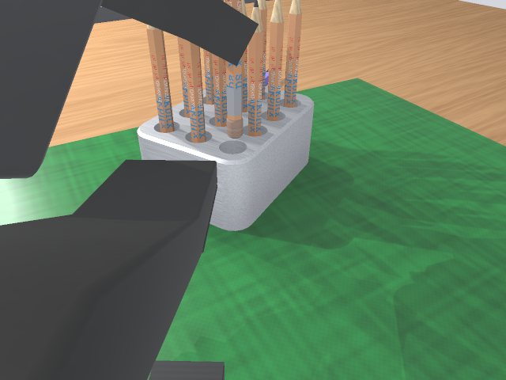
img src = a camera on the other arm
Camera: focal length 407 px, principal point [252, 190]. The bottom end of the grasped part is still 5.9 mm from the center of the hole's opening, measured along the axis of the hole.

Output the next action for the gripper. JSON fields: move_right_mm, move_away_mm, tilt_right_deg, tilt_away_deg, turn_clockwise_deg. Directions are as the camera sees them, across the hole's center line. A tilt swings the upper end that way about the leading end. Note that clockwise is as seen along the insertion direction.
{"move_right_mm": -1.1, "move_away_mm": -0.6, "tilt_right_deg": 0, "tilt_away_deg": 0, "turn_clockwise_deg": 0}
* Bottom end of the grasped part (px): [235, 135]
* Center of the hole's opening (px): [233, 147]
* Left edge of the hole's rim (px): [219, 147]
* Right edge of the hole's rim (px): [247, 146]
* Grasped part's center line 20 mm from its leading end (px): [234, 96]
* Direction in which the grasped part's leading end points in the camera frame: [-0.01, 0.81, 0.58]
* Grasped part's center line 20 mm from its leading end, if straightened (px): [234, 96]
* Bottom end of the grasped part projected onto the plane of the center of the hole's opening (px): [235, 146]
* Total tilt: 0°
